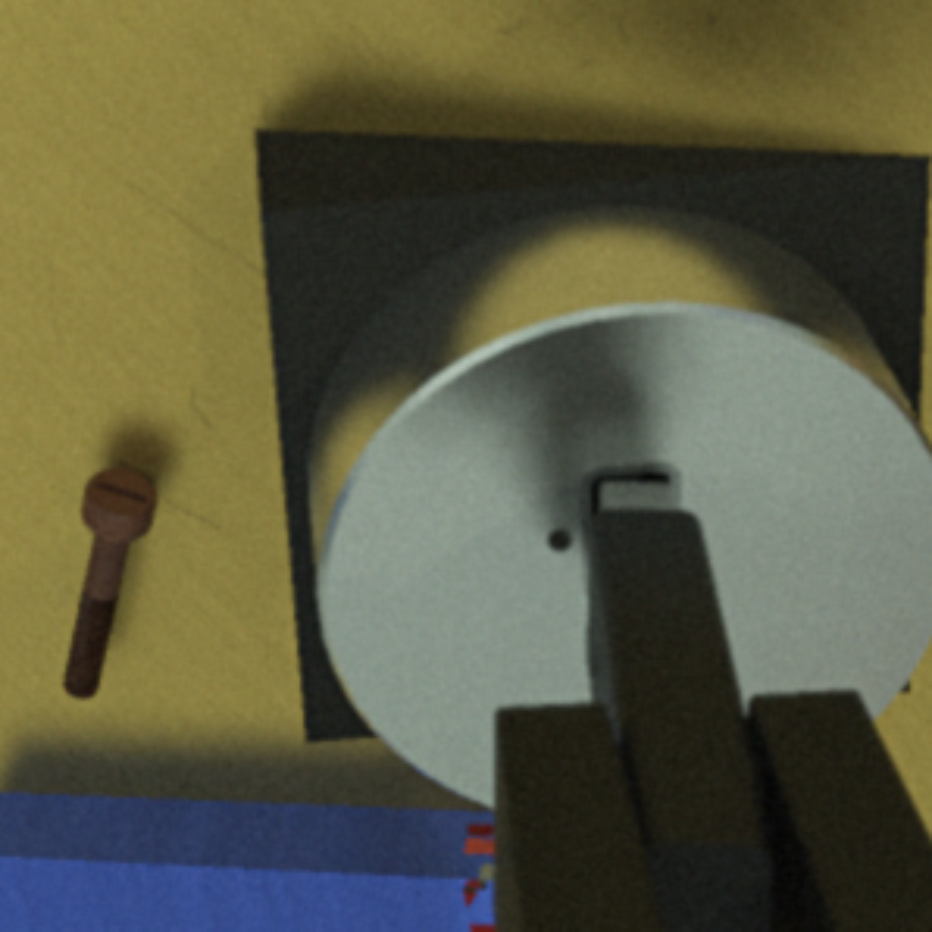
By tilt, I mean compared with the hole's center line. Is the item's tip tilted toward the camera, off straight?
No.

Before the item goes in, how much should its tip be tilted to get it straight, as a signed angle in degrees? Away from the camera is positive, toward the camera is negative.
-6°

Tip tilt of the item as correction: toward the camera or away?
As correction, the tip should be tilted 6° toward the camera.

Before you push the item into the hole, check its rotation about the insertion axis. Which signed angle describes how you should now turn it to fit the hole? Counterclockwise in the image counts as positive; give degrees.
+3°

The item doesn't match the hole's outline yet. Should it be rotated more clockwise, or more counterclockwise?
It should be rotated more counterclockwise.

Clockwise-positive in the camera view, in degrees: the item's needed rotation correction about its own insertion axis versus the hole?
-3°

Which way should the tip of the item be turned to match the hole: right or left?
Left

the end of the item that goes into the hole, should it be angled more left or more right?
left

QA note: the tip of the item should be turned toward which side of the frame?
Left
